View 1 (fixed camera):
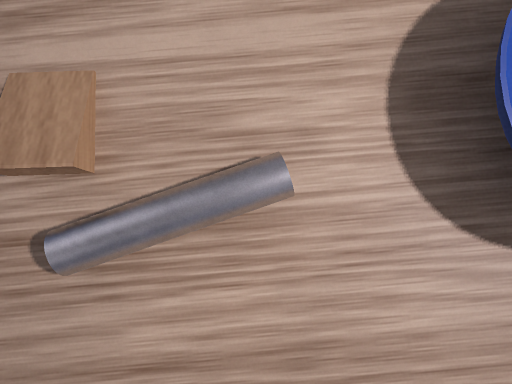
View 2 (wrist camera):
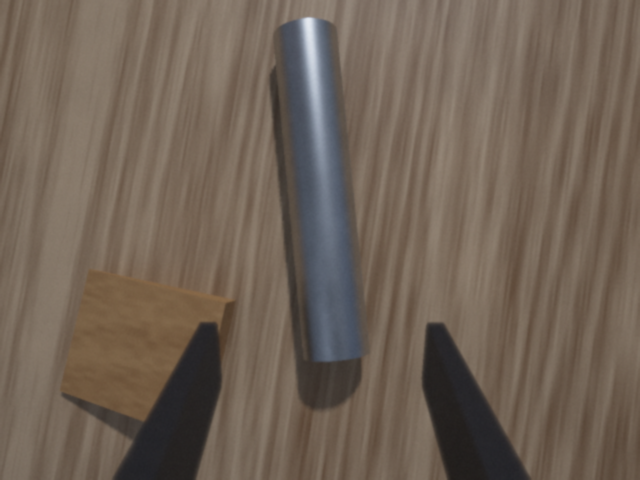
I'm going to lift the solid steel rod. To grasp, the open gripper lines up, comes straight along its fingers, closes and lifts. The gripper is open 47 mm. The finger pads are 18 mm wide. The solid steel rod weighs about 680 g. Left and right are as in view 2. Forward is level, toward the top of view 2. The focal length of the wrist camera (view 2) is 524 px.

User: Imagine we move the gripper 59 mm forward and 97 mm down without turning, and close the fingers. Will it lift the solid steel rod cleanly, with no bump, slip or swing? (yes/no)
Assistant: yes

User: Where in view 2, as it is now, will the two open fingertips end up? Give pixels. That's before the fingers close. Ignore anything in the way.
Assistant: [267, 178] and [378, 178]

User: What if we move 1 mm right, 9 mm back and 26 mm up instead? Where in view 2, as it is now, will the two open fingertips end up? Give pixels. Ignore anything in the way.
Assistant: [195, 424] and [457, 425]

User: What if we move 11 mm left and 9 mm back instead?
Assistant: [170, 390] and [375, 391]

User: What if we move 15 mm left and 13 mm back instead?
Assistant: [152, 409] and [357, 410]
